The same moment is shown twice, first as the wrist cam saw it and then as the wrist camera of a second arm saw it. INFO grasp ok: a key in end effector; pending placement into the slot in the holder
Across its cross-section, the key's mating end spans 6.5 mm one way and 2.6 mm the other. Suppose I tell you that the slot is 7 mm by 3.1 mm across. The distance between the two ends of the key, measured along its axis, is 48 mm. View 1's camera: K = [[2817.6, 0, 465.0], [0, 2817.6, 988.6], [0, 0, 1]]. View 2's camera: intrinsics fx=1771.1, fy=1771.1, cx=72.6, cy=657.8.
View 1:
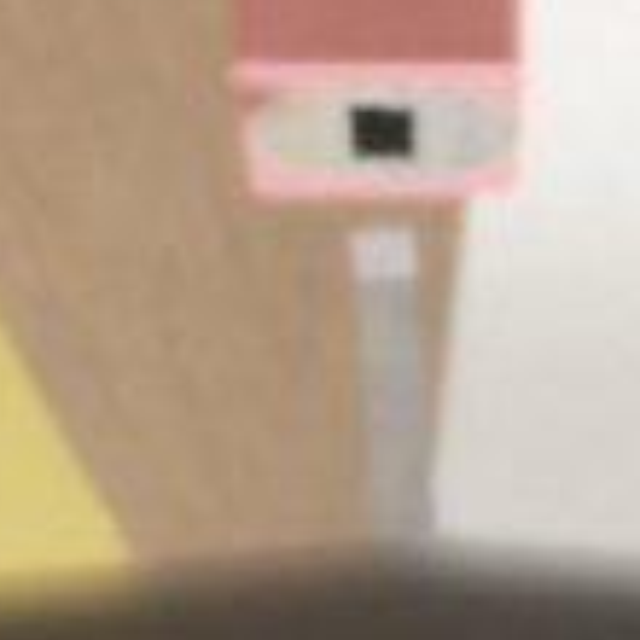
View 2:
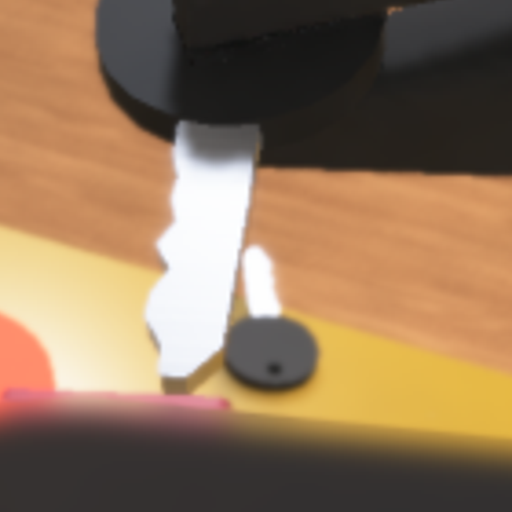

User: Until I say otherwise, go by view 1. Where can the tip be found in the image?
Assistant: (382, 237)

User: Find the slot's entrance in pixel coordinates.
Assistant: (383, 133)

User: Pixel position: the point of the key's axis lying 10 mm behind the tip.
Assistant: (400, 457)

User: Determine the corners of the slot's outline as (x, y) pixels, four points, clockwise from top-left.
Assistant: (346, 104), (416, 105), (417, 160), (351, 160)

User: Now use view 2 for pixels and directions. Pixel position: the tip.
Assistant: (174, 386)

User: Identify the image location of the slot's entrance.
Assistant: (122, 447)

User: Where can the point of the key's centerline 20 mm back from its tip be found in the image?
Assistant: (212, 178)

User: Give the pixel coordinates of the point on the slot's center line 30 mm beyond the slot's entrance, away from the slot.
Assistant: (170, 156)

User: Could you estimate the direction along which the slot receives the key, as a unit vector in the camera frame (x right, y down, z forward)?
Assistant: [-0.15, 0.86, -0.49]

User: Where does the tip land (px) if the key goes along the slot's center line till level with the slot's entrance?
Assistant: (164, 448)

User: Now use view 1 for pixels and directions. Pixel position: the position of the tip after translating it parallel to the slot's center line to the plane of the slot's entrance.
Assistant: (383, 107)

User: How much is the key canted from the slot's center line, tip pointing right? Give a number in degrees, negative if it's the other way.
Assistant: -5

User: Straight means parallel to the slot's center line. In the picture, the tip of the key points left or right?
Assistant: left

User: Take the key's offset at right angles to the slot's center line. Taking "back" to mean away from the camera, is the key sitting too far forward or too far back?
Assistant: too far forward

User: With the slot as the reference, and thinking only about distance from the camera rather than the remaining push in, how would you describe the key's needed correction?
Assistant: Further from the camera

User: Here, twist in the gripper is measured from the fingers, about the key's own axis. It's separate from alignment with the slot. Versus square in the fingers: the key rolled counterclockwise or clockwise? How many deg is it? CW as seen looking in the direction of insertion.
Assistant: 0°

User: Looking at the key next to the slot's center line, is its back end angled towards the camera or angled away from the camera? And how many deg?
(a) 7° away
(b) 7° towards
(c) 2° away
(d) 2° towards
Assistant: d

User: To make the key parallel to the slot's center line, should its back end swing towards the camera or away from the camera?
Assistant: Away
